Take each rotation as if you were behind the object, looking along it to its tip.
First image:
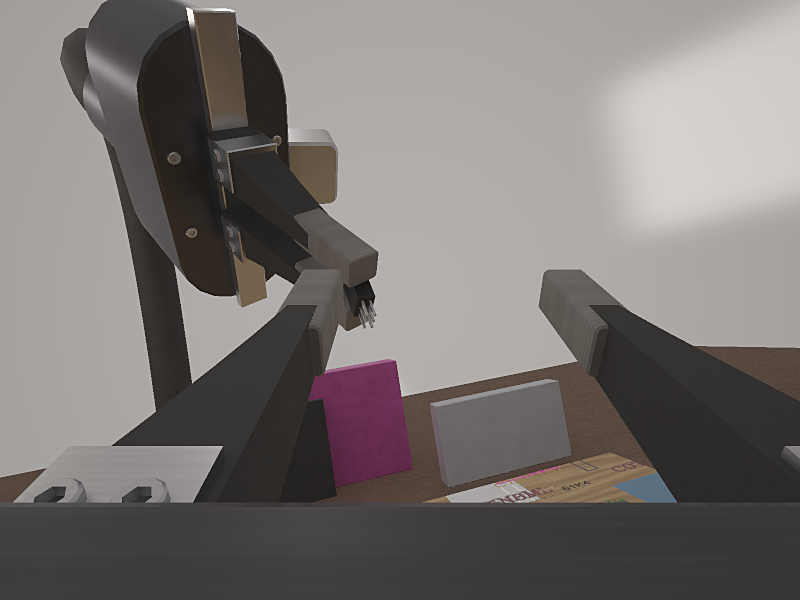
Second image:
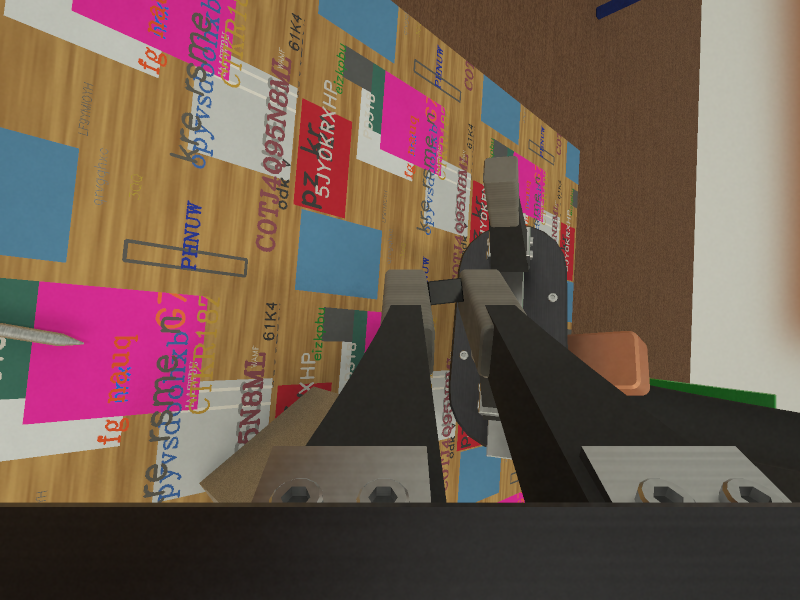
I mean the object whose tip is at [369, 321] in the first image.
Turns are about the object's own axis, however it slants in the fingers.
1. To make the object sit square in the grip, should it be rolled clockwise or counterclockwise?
clockwise
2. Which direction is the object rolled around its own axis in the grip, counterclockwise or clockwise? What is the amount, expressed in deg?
counterclockwise, 6°
